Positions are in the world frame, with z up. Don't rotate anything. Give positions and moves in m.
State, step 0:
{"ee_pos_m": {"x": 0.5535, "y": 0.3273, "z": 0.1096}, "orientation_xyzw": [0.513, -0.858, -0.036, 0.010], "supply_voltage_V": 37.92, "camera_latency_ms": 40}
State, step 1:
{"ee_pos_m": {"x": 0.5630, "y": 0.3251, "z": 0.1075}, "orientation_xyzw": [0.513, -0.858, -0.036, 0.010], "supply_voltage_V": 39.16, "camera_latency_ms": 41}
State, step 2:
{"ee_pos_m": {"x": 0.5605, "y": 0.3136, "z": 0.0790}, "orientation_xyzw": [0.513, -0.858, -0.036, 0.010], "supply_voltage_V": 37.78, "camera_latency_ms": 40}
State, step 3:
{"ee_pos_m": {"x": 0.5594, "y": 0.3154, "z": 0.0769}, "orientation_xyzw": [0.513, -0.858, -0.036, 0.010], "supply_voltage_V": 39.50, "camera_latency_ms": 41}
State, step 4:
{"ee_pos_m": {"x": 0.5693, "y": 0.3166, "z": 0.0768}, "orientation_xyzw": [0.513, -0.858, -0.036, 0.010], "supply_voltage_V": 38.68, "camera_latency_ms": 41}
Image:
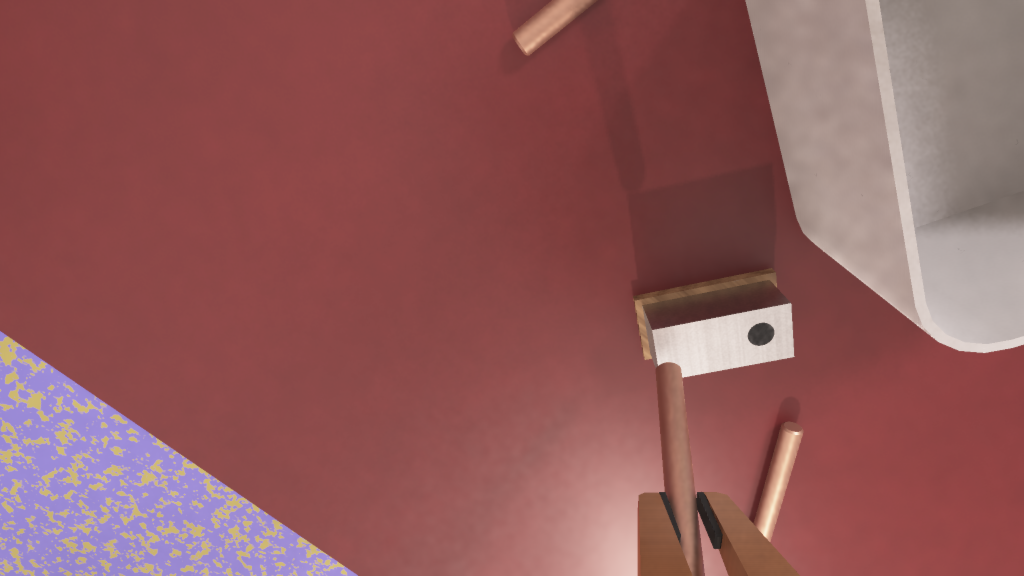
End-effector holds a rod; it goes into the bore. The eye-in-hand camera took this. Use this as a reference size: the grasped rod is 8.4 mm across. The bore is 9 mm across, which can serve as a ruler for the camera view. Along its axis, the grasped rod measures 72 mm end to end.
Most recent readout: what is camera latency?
41 ms

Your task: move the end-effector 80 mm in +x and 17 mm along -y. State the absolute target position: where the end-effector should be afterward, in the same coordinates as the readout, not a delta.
{"x": 0.6493, "y": 0.2996, "z": 0.0768}
